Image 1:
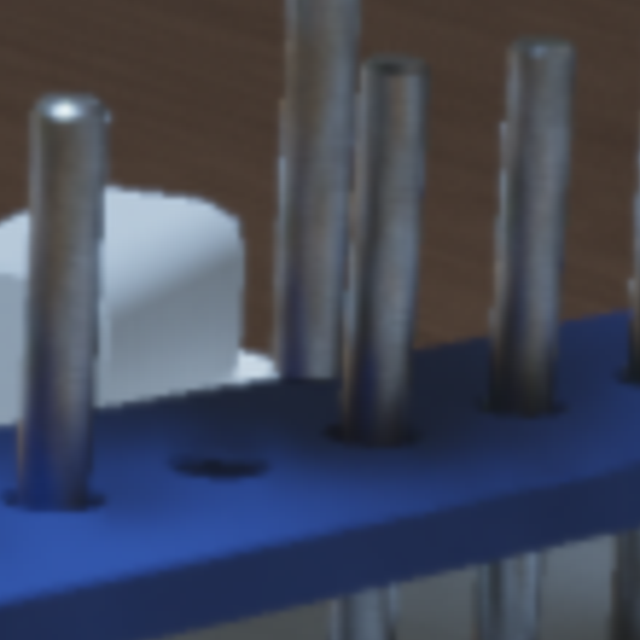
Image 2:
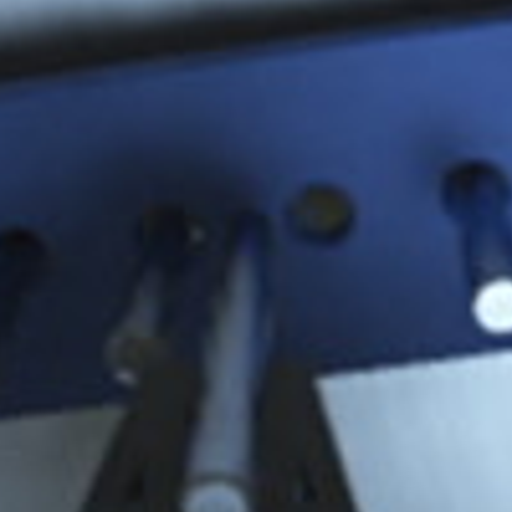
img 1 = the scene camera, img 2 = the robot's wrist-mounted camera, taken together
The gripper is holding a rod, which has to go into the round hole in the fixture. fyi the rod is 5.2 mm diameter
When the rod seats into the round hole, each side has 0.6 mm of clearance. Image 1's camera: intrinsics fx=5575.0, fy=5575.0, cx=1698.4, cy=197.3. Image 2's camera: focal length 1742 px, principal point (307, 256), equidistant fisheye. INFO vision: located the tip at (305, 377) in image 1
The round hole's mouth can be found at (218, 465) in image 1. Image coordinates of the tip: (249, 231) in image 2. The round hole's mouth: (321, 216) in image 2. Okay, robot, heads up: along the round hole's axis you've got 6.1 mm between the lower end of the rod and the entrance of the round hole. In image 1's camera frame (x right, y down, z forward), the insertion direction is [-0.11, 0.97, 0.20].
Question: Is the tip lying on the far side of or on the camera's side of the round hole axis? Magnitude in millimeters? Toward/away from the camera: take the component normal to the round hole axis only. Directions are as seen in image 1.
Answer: Far side, 3 mm
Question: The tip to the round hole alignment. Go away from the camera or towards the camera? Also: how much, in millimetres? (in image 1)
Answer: Towards, 3 mm
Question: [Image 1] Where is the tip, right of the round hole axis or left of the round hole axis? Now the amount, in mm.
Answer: Right, 6 mm
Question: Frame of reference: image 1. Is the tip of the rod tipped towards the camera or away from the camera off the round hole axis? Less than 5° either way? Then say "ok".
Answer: ok
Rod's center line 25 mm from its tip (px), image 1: (322, 50)
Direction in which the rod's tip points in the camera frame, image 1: [-0.10, 0.97, 0.21]
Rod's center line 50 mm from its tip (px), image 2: (220, 475)
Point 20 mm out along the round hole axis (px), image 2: (318, 291)
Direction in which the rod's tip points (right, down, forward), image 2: [0.01, -0.35, 0.94]
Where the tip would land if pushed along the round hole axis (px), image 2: (252, 211)
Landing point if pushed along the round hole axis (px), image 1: (301, 456)
